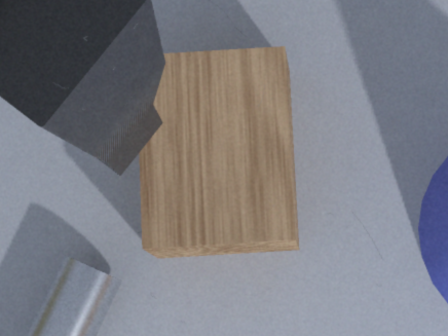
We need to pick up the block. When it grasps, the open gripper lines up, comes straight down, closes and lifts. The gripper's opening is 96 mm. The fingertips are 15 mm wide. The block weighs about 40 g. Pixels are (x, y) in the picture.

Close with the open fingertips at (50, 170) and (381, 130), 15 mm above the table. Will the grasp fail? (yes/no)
no
